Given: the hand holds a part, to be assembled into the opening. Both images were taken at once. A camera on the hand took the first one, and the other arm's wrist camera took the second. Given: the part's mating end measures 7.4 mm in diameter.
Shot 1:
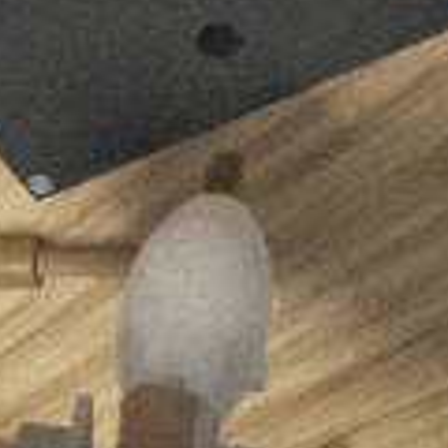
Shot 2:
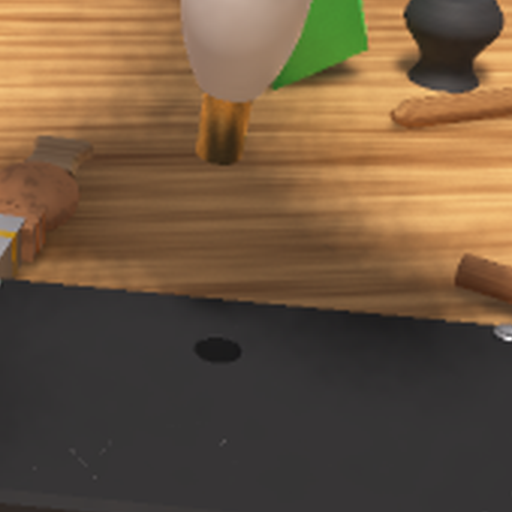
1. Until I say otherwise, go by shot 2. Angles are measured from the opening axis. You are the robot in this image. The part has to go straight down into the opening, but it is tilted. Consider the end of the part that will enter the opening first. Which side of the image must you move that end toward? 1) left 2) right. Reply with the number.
2
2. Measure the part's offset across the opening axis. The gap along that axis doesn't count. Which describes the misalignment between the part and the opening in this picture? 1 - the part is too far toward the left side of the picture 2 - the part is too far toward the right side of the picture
1
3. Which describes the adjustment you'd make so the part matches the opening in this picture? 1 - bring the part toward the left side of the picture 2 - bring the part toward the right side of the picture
2
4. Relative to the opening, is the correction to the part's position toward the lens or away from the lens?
Toward the lens
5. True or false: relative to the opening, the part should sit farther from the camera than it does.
False
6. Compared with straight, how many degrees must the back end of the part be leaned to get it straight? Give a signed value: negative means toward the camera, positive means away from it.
+5.6°
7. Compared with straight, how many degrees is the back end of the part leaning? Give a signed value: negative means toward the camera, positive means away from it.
-5.6°
